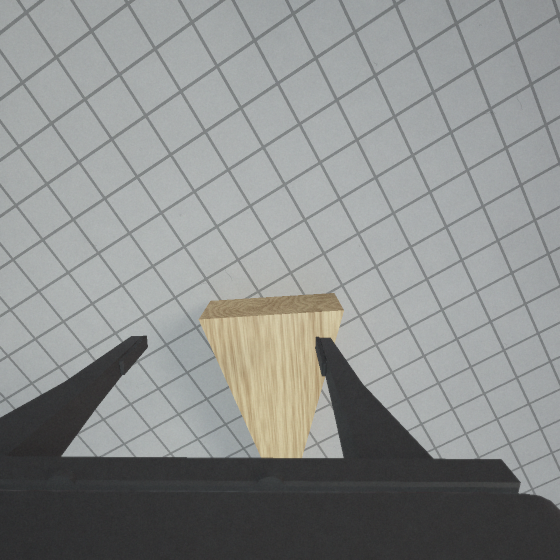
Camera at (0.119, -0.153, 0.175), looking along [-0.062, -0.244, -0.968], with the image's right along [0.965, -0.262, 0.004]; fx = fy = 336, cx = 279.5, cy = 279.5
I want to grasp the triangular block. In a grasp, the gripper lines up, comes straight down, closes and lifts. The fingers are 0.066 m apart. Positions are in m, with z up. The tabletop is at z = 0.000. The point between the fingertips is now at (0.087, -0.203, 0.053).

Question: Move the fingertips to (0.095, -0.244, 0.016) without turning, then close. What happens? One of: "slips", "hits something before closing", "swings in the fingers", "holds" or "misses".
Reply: holds
